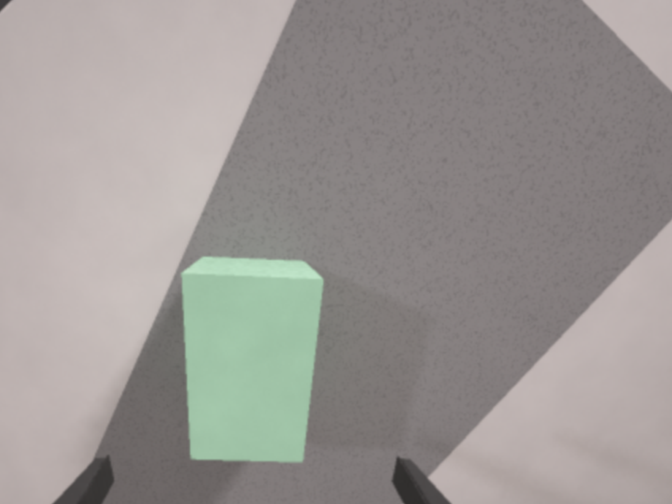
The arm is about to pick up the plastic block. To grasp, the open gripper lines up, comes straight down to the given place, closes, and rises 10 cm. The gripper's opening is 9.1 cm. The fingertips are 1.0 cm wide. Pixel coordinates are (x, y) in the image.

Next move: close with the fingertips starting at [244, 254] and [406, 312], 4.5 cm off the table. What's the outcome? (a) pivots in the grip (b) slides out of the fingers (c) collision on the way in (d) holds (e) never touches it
b
